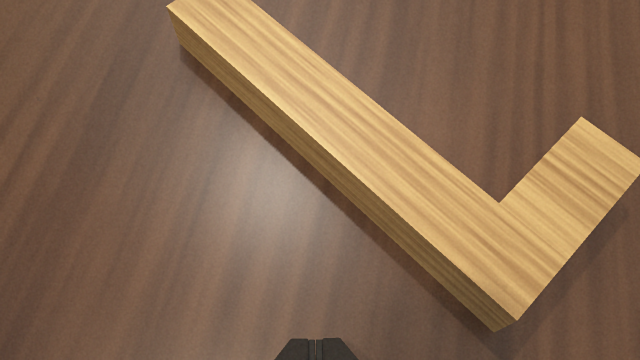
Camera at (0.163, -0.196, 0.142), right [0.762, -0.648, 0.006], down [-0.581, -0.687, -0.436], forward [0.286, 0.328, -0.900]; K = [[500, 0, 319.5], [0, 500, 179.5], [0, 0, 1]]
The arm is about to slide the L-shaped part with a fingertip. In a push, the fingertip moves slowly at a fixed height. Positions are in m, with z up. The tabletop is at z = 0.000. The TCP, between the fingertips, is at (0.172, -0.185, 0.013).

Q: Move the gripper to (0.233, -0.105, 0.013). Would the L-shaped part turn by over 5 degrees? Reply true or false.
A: true

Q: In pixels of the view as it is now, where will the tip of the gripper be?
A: (301, 36)

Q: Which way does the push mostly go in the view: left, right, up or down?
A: up
